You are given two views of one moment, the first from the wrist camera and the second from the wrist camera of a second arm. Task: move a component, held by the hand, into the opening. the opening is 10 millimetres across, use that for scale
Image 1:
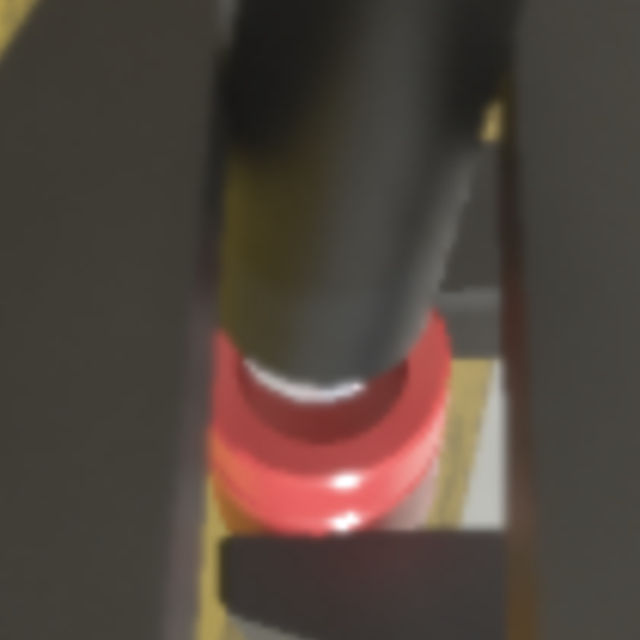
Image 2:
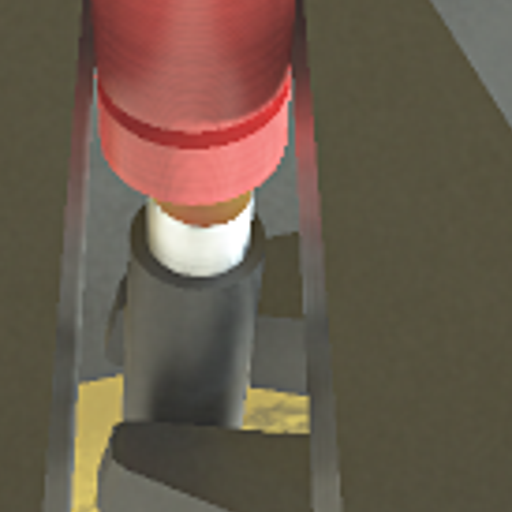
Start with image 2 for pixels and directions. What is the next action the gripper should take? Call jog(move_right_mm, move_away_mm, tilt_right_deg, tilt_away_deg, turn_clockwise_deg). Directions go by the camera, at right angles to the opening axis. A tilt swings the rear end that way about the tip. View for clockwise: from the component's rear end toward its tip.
jog(-0.7, -0.4, 3, 5, 0)
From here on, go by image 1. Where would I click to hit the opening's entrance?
[321, 358]
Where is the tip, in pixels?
[313, 325]
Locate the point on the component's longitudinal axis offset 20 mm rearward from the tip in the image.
[346, 156]
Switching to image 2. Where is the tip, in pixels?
[201, 189]
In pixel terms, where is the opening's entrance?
[192, 133]
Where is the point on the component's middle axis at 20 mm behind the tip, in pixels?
[188, 340]
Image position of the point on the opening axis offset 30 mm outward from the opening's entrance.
[192, 344]
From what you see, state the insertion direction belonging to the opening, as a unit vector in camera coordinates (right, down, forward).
[-0.01, -0.73, -0.68]
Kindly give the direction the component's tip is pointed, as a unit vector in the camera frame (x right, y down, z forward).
[0.05, -0.79, -0.61]
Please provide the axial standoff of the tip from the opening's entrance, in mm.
7.5 mm
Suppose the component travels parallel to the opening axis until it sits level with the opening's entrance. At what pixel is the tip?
[202, 129]
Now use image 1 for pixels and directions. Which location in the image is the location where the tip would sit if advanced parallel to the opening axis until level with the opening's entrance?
[314, 371]
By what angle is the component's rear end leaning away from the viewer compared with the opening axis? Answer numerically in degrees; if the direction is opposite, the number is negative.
3
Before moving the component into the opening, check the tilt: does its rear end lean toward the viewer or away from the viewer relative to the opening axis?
away
